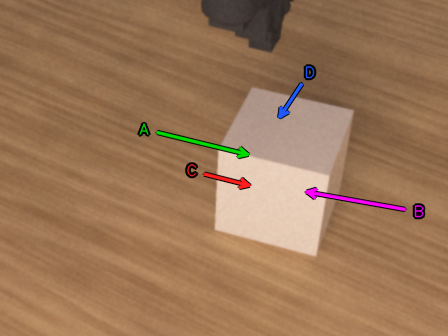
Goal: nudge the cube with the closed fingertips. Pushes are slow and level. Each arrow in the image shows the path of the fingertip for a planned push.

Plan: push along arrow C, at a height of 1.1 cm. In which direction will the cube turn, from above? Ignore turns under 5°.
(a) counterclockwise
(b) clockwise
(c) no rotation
c
